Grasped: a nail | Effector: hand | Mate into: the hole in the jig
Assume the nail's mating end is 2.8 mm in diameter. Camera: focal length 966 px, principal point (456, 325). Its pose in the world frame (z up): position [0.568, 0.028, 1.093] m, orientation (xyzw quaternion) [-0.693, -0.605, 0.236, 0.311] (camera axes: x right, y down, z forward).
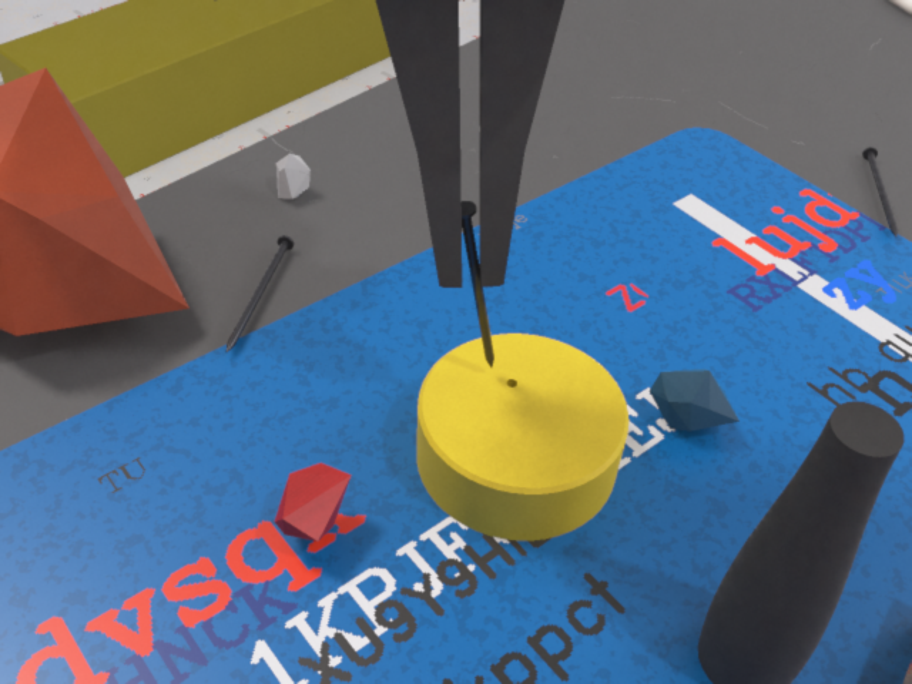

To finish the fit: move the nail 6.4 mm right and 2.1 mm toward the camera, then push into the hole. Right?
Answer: Not yet. Swing the nail's tail end 11 deg right, pivoting on its leading end. Then make that move, and guide it straight in.
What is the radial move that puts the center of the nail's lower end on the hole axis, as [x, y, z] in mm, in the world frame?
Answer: [3.8, 5.5, 0.0]
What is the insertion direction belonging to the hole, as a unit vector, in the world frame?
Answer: [0.00, 0.00, -1.00]
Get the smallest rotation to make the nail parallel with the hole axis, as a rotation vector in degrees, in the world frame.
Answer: [-11, 2, 0]
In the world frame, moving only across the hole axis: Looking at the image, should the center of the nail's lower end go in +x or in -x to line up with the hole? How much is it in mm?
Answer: +x, 3.8 mm
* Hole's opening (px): (511, 383)
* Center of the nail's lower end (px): (491, 367)
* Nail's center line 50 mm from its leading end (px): (468, 233)
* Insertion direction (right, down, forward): [-0.05, 0.72, 0.69]
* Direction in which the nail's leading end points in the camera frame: [0.14, 0.71, 0.69]
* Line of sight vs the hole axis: 43 deg
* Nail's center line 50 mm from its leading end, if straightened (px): (506, 232)
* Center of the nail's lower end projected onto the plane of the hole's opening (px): (490, 375)
